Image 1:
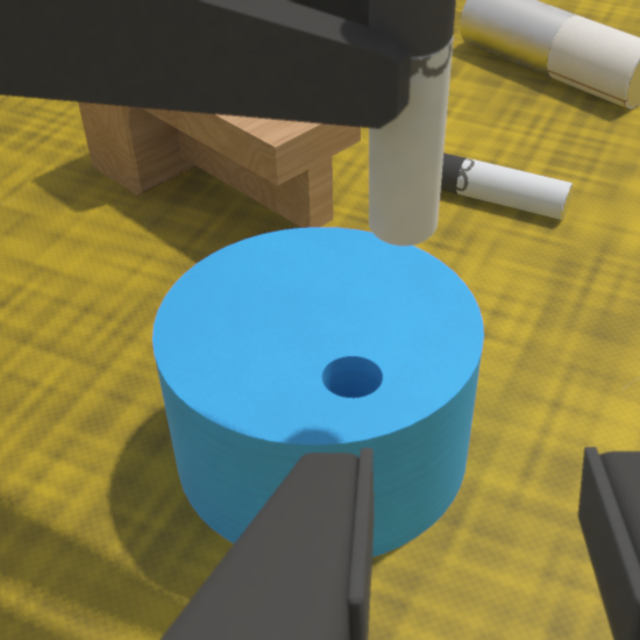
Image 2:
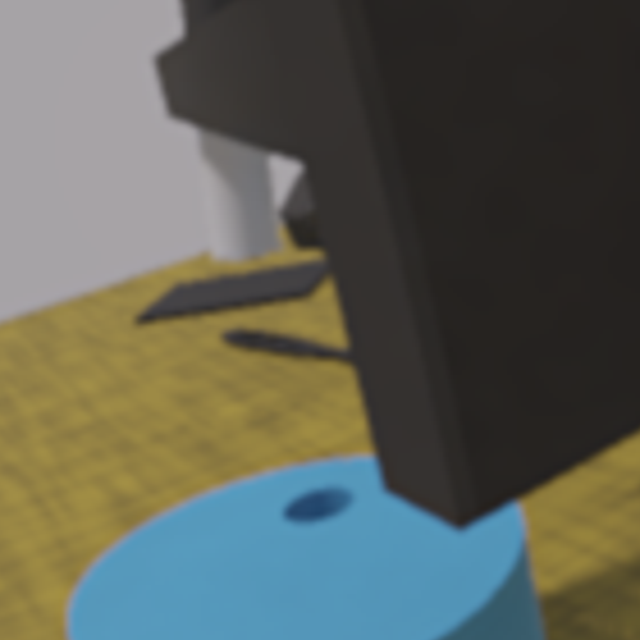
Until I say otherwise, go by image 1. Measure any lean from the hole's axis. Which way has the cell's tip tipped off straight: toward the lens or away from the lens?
Away from the lens, by 9°.
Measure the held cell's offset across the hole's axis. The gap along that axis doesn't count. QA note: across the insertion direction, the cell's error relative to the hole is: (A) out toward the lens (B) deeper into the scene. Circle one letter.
A
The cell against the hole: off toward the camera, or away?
toward the camera
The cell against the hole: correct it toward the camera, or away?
away
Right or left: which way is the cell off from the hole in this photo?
It's off to the right.
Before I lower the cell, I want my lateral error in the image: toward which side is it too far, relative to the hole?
The right.
